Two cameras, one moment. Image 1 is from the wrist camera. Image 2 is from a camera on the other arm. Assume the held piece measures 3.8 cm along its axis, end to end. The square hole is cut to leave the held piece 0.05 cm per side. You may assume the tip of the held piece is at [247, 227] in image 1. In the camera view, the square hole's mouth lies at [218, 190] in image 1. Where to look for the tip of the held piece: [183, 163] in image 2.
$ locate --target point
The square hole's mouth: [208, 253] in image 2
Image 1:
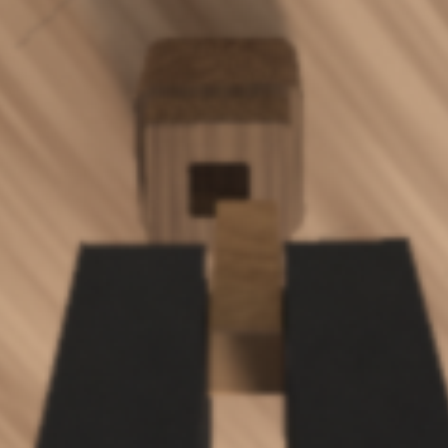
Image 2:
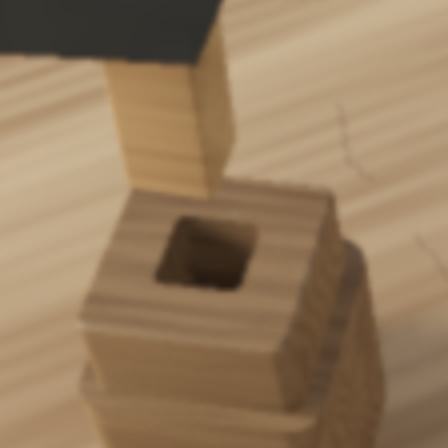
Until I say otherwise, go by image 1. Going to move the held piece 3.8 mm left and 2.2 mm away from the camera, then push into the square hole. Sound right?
No. Swing the held piece's rear end 4° away from the camera, pivoting on its tip. Then make that move, and guide it straight in.
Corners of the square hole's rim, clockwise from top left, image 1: [186, 162], [249, 161], [250, 218], [188, 218]
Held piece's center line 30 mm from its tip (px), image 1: [246, 328]
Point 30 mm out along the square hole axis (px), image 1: [214, 290]
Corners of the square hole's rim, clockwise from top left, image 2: [177, 214], [263, 223], [239, 293], [150, 283]
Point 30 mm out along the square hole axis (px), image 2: [142, 12]
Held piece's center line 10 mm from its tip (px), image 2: [168, 78]
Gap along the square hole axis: 16.8 mm
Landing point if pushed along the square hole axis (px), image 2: [217, 288]
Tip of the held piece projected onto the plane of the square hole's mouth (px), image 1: [247, 176]

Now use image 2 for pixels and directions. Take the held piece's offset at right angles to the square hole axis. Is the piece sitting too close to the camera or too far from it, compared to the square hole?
Too close

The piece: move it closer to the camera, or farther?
Farther
